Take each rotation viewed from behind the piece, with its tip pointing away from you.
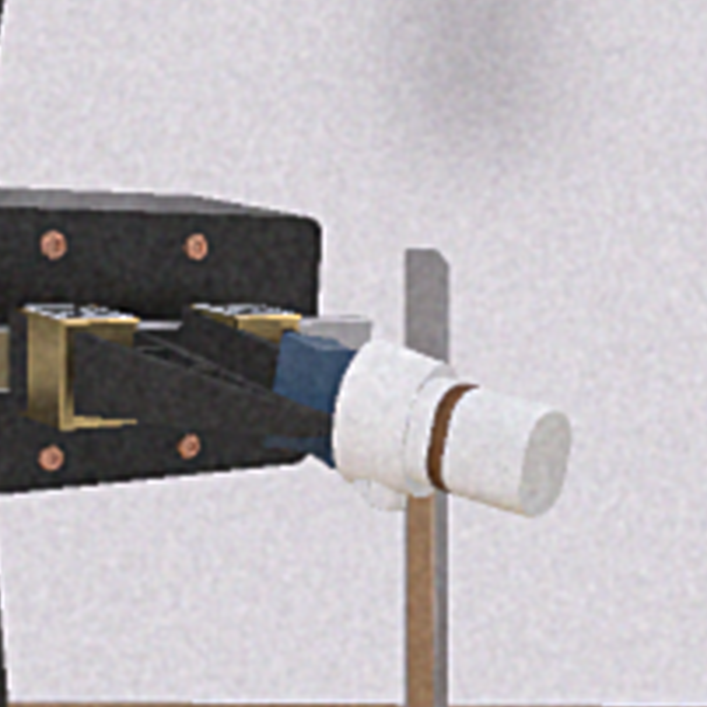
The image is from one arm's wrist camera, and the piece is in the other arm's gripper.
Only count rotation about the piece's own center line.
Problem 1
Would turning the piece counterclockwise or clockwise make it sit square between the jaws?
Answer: clockwise
